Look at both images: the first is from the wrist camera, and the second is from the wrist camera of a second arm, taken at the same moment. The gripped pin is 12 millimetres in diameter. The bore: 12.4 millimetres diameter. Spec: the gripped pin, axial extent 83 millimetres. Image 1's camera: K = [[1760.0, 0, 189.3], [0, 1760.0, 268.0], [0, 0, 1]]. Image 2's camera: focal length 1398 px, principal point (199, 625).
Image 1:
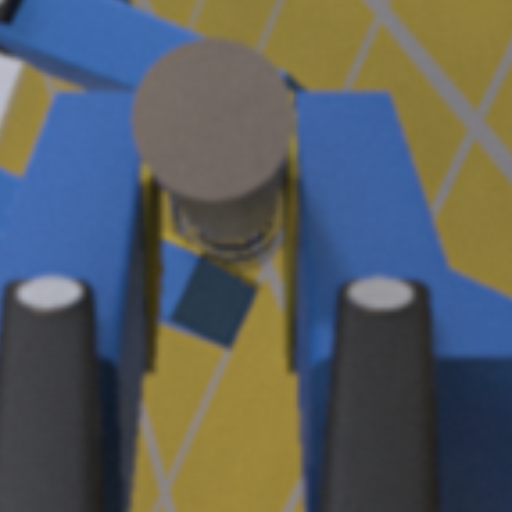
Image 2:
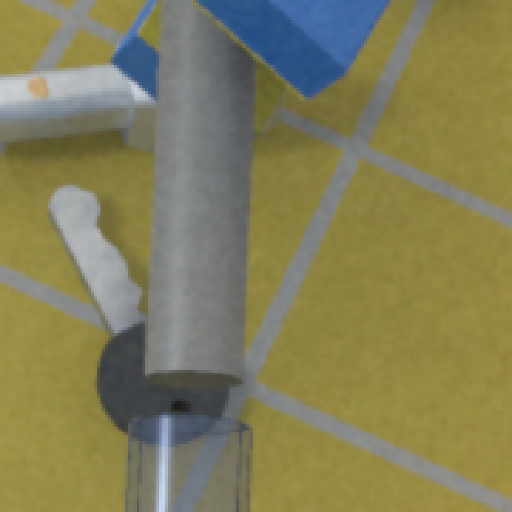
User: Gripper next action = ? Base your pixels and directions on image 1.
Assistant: It's lined up and straight, so push it straight in.
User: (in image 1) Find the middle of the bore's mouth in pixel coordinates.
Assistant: (229, 194)
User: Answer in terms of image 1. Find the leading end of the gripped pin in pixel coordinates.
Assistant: (229, 192)
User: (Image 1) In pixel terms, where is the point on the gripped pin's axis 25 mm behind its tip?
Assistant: (225, 177)
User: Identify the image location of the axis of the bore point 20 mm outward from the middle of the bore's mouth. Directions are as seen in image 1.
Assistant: (227, 182)
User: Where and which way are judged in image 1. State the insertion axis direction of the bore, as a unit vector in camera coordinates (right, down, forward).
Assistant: [0.03, 0.02, 1.00]
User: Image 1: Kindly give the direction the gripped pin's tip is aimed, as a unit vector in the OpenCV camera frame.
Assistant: [0.04, 0.02, 1.00]
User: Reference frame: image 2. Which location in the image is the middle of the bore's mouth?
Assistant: (191, 424)
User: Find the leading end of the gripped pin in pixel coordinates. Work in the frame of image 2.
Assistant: (193, 380)
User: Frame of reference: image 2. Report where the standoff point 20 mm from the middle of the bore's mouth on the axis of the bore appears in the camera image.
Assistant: (197, 261)
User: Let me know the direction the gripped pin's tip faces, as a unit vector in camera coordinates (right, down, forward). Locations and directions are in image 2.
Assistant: [-0.04, 1.00, -0.02]
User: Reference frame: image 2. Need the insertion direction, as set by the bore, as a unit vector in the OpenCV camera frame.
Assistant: [-0.04, 1.00, -0.02]
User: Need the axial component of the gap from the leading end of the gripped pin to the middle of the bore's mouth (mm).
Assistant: 5.5
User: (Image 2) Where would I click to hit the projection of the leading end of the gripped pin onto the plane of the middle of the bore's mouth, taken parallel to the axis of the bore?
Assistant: (192, 424)
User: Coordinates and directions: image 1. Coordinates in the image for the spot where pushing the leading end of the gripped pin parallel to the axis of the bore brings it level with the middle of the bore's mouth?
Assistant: (229, 195)
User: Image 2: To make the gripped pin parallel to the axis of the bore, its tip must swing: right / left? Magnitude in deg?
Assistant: 0°
